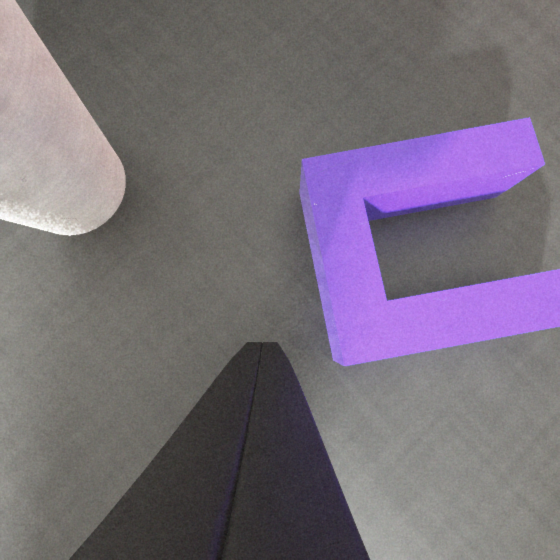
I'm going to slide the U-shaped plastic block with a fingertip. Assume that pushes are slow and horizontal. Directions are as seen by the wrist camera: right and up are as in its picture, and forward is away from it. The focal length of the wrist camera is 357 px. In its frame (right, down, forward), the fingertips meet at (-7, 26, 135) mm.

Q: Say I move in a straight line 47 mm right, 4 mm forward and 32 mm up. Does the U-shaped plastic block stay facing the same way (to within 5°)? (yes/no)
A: yes

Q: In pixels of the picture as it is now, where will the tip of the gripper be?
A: (383, 264)

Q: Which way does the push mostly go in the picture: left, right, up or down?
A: right

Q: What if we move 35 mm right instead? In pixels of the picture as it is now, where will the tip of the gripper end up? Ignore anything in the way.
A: (355, 348)

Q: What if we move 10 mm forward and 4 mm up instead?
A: (264, 334)
